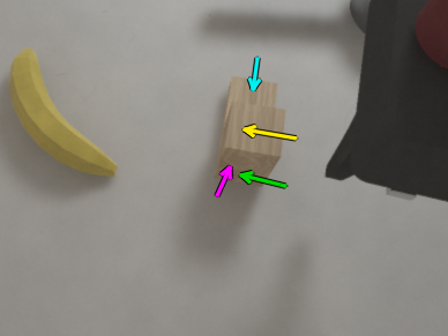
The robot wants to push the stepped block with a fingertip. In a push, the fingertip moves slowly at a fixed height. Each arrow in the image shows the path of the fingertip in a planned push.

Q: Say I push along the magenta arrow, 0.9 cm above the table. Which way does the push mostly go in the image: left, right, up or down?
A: up

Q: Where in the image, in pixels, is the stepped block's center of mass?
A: (248, 135)

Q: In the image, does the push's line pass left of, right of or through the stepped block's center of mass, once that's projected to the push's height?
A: Through it

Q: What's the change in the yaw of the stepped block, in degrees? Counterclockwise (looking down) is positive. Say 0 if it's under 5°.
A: 0
